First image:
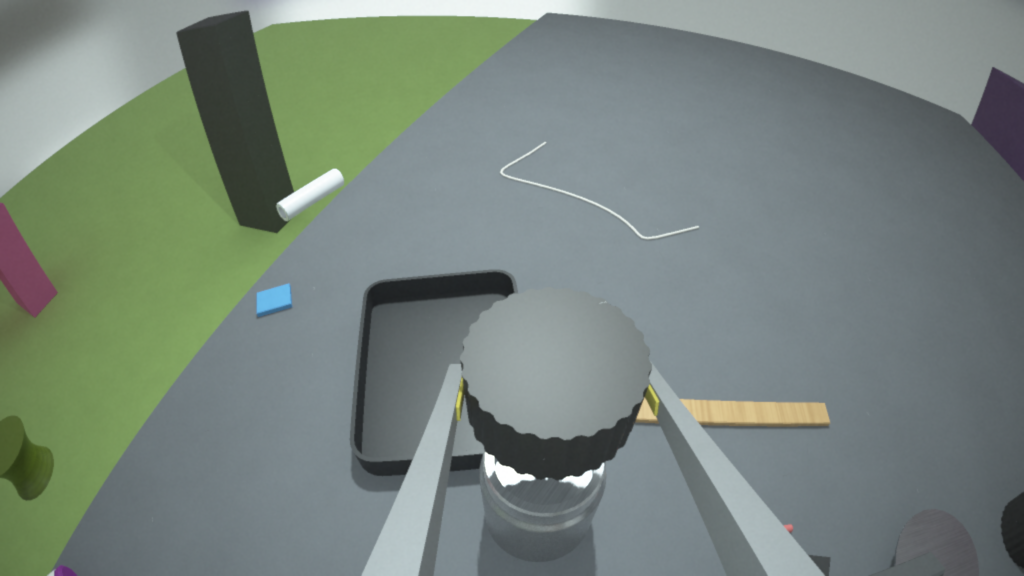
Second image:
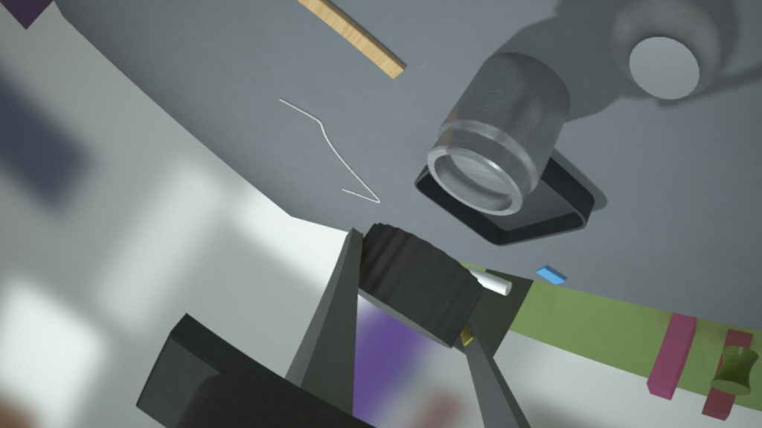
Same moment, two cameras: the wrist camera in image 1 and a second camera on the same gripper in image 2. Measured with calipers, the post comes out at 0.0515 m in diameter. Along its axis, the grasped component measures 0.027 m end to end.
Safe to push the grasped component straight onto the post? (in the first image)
Yes. It's lined up and straight, so guide it straight on.
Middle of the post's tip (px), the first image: [544, 458]
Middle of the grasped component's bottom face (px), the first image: [551, 403]
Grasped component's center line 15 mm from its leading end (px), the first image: [554, 378]
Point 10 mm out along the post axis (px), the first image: [546, 447]
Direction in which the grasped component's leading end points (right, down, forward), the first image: [0.00, 0.72, 0.70]
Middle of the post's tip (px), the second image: [472, 184]
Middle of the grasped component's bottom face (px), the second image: [426, 261]
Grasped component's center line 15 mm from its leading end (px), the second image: [408, 290]
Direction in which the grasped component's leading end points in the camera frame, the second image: [0.54, -0.80, 0.26]
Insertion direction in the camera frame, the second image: [0.54, -0.80, 0.26]
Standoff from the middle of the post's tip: 4.36 cm
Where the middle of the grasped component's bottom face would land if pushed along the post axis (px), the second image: [472, 184]
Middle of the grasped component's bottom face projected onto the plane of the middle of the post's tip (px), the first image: [545, 459]
